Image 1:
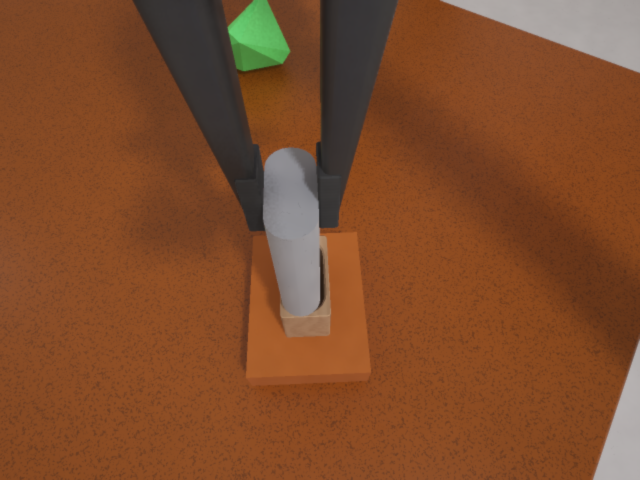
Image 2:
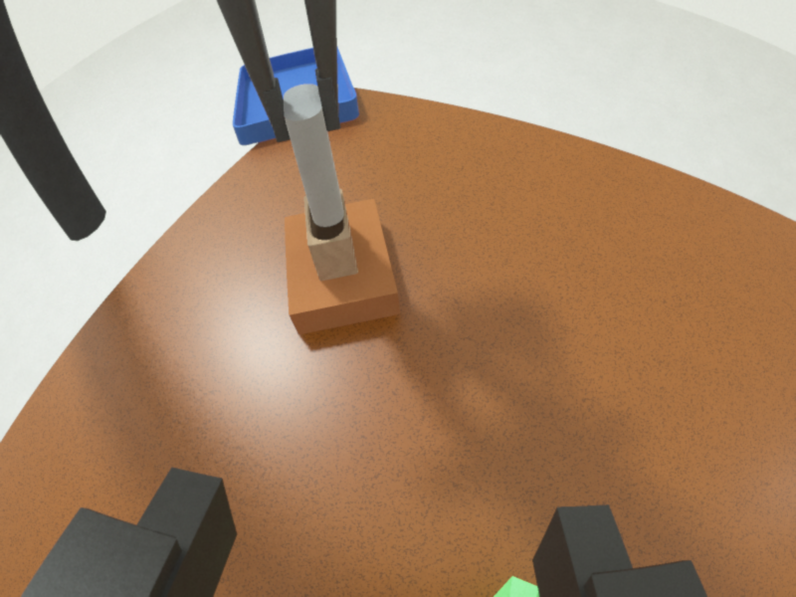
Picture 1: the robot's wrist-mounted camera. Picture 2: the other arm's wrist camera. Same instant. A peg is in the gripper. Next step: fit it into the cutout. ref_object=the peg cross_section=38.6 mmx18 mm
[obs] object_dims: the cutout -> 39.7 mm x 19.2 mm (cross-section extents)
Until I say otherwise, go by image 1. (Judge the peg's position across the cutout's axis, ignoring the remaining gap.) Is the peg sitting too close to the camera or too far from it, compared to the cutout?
Too close
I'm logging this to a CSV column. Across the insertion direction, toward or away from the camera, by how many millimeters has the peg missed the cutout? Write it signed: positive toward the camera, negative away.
4.2
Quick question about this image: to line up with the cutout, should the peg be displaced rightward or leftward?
It should be displaced rightward.
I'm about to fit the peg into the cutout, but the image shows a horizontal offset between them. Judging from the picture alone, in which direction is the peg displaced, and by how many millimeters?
Left, 2.2 mm.
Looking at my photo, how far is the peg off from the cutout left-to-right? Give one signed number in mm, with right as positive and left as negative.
-2.2 mm
